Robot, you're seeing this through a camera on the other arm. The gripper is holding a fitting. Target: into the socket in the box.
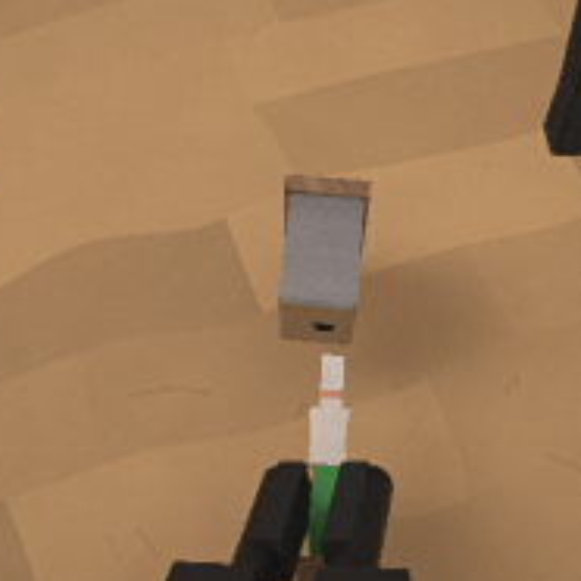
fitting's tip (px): (332, 357)
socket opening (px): (323, 327)
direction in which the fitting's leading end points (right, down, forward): [0.07, -0.97, 0.23]
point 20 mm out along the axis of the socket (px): (318, 385)
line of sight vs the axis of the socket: 63°
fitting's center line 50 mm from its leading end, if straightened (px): (319, 513)
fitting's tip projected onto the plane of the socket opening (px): (334, 328)
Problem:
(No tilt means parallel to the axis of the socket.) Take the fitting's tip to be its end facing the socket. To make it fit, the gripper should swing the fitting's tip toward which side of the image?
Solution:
Right
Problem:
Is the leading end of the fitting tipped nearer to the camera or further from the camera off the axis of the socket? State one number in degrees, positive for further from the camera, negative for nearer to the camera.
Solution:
-10
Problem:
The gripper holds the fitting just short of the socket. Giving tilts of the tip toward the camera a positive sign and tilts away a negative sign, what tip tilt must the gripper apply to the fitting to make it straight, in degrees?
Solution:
-10°
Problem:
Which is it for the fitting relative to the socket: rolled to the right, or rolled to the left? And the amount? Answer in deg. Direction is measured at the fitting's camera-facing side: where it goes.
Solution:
Hard to tell from this view: probably between 44° left and 23° right. I'd look again from closer, or from another side.
